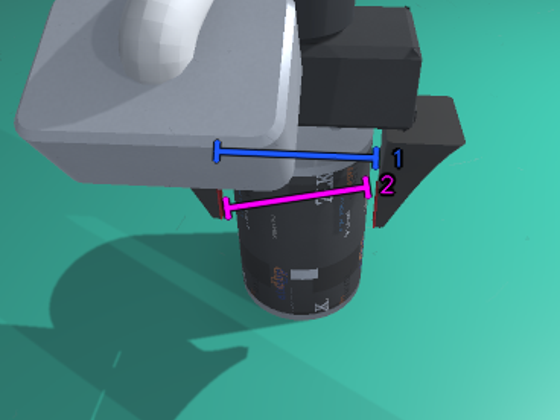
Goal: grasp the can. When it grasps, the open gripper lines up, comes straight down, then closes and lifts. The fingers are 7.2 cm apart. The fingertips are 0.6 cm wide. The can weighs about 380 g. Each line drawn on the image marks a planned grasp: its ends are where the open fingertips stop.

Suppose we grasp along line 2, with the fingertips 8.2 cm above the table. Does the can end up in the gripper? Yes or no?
No
